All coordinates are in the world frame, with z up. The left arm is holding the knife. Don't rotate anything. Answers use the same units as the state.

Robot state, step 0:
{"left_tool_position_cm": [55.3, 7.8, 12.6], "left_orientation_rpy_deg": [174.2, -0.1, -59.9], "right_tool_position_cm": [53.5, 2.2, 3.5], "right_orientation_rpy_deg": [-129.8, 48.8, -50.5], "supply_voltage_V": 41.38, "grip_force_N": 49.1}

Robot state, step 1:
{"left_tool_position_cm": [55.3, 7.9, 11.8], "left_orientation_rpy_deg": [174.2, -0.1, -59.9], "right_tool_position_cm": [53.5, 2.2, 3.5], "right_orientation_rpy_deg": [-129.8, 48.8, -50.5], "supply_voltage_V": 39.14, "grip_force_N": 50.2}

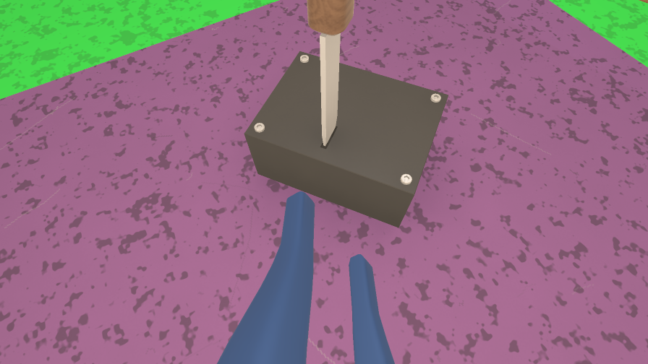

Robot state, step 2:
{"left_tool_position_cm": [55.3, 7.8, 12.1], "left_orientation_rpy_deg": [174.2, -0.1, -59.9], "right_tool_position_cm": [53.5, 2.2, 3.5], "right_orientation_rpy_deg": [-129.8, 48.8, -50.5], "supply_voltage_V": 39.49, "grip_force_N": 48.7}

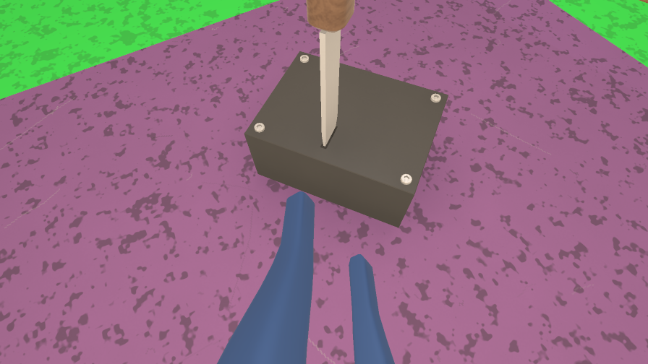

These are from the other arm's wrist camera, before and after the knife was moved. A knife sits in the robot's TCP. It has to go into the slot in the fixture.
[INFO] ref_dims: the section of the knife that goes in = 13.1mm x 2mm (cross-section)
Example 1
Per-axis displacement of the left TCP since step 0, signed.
[0.0, 0.0, -0.5]
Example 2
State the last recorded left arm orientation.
[174.2, -0.1, -59.9]
